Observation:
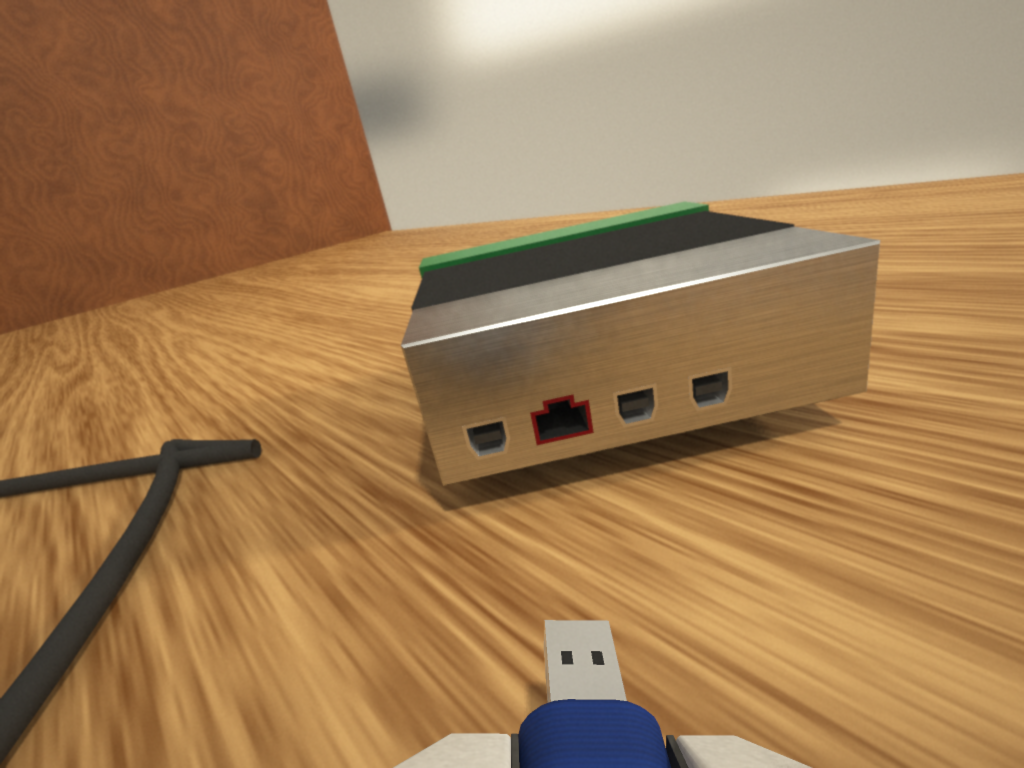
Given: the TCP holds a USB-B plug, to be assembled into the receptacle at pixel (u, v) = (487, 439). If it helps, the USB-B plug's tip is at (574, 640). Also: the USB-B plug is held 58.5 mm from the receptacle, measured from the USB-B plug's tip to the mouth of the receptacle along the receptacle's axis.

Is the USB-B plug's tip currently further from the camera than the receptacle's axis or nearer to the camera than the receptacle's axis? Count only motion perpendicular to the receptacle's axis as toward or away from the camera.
nearer

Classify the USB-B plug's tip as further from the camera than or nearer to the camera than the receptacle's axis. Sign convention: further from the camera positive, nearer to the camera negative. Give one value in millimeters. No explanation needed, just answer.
-1

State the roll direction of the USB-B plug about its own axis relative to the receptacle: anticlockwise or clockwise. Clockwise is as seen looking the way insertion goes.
clockwise

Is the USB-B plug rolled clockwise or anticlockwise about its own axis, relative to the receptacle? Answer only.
clockwise

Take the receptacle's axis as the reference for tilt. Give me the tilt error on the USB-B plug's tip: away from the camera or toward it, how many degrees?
Away from the camera, 3°

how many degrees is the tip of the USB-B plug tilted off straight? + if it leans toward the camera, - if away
-3°

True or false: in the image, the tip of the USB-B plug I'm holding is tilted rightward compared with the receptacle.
True

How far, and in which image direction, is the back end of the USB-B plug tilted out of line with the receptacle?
5° to the left
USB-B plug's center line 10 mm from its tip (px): (585, 716)
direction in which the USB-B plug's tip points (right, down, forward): [0.00, -0.35, 0.94]
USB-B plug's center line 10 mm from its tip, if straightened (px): (593, 718)
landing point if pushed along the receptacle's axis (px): (523, 429)
